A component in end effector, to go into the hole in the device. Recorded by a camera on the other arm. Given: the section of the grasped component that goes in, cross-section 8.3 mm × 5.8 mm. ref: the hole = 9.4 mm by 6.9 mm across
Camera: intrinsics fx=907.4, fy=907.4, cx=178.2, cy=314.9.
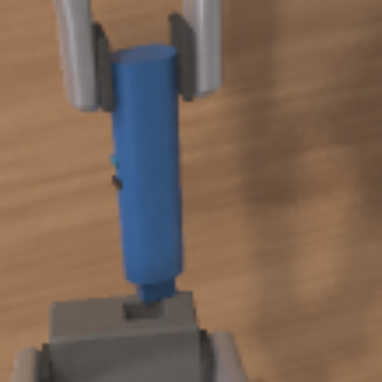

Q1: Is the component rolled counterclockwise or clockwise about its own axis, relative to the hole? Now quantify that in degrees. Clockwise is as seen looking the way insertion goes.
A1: Can't tell exactly from this view: somewhere between 12.0 degrees counterclockwise and 52.0 degrees counterclockwise. A closer look or another angle would help.
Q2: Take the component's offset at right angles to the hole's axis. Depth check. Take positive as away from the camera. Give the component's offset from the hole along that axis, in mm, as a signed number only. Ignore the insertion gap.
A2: +5.8
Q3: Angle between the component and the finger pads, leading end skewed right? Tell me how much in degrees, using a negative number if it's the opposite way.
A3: -0.5
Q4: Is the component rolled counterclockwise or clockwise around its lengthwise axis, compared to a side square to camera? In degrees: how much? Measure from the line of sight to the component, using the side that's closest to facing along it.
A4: Can't tell exactly from this view: probably between 2.0 degrees counterclockwise and 42.0 degrees counterclockwise. I'd look again from closer, or from another side.
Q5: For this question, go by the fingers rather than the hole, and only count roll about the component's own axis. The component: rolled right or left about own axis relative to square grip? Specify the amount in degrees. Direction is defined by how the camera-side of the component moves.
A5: Unclear from this view: somewhere between 15.0 degrees left and 25.0 degrees right. I'd look again from closer, or from another side.
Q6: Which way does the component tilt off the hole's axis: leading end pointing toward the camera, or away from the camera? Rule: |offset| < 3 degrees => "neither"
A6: neither
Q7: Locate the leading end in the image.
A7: (155, 294)
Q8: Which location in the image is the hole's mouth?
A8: (144, 309)
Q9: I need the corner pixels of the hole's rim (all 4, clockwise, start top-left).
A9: (123, 302), (164, 299), (166, 316), (125, 320)
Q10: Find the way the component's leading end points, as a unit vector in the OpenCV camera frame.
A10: [0.03, 0.82, 0.57]
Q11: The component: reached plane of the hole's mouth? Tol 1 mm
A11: Yes
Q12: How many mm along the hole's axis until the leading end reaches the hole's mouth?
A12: 0.2 mm
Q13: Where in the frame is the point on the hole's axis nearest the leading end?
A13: (144, 308)
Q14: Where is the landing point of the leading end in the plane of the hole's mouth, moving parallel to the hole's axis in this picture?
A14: (155, 294)
